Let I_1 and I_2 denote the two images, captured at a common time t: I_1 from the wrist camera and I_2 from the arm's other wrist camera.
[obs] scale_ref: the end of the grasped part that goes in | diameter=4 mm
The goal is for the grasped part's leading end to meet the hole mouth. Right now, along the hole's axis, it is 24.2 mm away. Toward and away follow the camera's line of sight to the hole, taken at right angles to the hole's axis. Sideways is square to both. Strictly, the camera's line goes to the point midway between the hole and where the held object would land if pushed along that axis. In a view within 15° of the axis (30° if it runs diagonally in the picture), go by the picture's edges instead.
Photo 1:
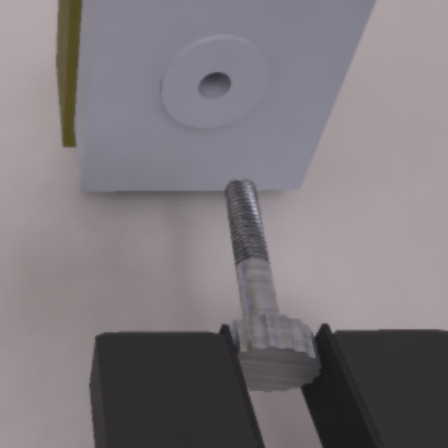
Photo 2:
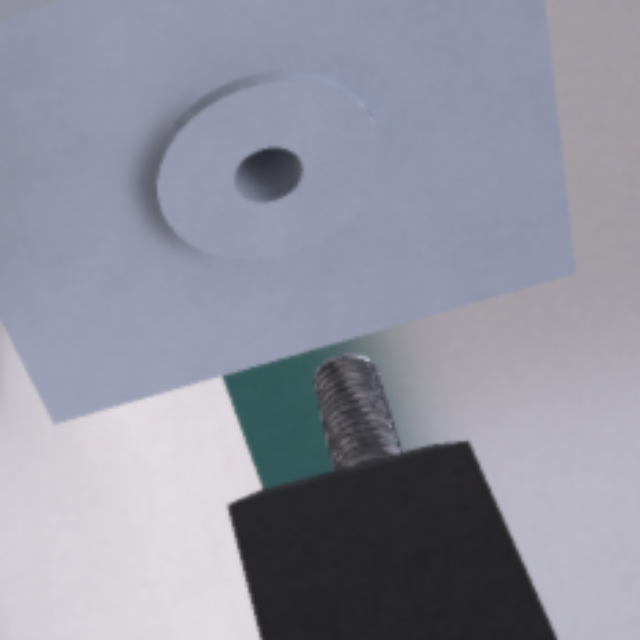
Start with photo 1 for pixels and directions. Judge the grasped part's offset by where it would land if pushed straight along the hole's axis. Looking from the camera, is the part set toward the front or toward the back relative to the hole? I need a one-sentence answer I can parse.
It is set toward the front.
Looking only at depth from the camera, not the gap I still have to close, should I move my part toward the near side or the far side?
Toward the far side.
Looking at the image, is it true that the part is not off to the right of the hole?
Yes
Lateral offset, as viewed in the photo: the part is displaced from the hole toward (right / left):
Left
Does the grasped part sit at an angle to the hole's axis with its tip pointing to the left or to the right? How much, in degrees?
8° right
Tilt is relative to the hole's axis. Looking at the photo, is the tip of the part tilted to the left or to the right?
To the right.
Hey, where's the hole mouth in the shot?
(214, 86)
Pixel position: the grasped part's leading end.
(239, 187)
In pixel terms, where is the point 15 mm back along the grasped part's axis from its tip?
(255, 282)
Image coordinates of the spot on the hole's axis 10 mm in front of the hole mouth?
(230, 123)
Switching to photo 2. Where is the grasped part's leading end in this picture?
(345, 376)
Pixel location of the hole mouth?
(268, 175)
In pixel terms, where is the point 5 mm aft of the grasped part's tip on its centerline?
(359, 430)
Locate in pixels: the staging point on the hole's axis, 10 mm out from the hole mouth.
(299, 258)
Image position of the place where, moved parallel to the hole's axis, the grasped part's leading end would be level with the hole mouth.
(261, 150)
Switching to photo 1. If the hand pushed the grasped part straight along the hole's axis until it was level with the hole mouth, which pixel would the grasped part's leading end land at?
(198, 85)
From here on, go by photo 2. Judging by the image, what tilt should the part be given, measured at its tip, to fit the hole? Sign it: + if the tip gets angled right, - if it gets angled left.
-4°
